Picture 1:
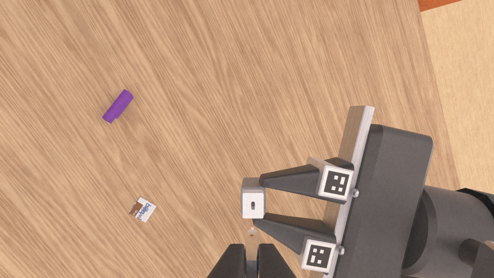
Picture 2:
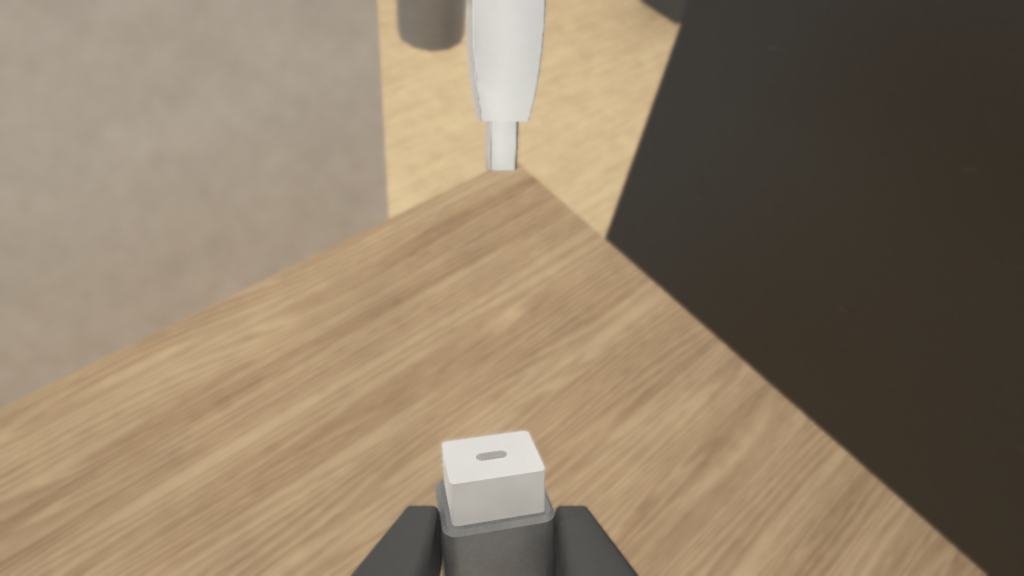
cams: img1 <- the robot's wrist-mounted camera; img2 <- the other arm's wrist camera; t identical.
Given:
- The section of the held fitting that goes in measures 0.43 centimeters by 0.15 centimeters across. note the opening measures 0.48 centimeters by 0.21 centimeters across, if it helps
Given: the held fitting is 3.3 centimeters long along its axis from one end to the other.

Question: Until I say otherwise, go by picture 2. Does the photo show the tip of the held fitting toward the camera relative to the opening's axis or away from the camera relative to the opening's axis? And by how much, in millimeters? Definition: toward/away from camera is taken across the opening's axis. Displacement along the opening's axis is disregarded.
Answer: Away, 0.3 mm
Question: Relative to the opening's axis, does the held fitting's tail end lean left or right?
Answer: Right
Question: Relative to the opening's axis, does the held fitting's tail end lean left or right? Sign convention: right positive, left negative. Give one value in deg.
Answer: 3
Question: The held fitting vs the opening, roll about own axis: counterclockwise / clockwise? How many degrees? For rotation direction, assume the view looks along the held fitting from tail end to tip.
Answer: Counterclockwise, 1°
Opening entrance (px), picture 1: (253, 205)
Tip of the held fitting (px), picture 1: (252, 232)
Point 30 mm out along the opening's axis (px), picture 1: (252, 226)
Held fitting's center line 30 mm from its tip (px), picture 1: (251, 265)
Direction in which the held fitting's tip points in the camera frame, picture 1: [0.03, -0.03, 1.00]
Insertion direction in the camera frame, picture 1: [0.03, -0.09, 1.00]
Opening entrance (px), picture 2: (491, 455)
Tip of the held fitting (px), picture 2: (501, 169)
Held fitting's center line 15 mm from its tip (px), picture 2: (504, 49)
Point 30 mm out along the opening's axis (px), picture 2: (483, 268)
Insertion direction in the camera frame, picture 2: [0.03, 0.95, 0.32]
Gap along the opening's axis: 43.5 mm
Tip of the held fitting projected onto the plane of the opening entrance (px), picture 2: (509, 453)
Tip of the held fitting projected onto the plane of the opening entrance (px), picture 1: (253, 200)
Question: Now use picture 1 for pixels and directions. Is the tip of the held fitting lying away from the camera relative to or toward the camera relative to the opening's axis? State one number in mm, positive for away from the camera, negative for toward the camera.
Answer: -2.9
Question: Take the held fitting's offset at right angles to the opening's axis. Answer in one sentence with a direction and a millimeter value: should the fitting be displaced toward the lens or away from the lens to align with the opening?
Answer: It should be displaced 2.9 mm away from the lens.
